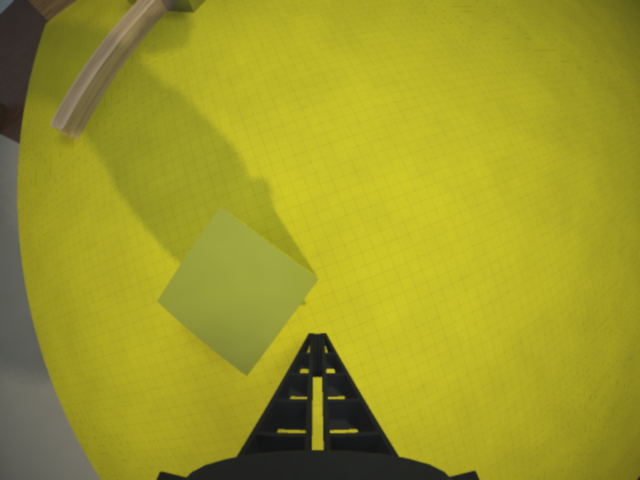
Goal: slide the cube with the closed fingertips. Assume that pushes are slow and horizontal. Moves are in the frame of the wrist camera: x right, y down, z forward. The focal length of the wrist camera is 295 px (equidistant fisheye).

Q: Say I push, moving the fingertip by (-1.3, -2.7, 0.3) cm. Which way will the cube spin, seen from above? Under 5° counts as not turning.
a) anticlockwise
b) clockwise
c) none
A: a

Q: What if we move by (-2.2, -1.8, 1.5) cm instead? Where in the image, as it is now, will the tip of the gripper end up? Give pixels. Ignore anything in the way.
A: (280, 300)
